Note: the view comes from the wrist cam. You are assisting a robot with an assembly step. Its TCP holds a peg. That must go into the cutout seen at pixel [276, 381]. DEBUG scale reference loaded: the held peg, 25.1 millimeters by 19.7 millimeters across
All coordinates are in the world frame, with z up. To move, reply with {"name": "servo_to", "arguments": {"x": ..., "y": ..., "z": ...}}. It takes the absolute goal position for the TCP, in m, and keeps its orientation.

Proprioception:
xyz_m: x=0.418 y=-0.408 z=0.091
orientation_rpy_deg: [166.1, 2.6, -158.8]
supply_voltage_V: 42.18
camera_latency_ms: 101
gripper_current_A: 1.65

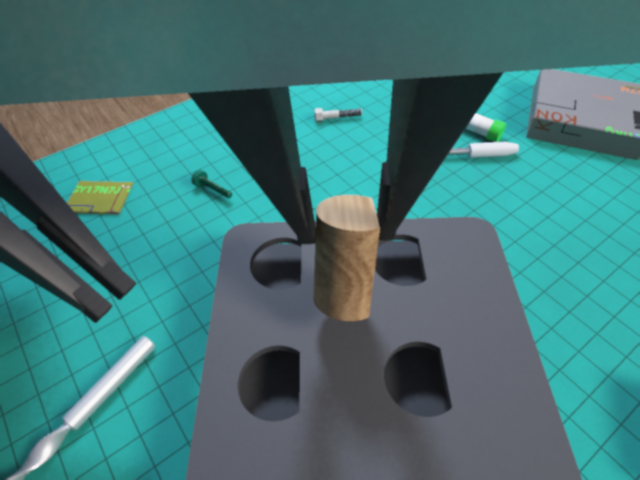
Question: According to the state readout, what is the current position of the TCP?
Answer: x=0.418 y=-0.408 z=0.091
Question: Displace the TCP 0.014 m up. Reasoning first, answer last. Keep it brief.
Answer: Now at x=0.418 y=-0.408 z=0.091
Move by x=0.000 y=0.000 z=0.014
x: 0.418 + 0.000 = 0.418
y: -0.408 + 0.000 = -0.408
z: 0.091 + 0.014 = 0.105
=> {"name": "servo_to", "arguments": {"x": 0.418, "y": -0.408, "z": 0.105}}
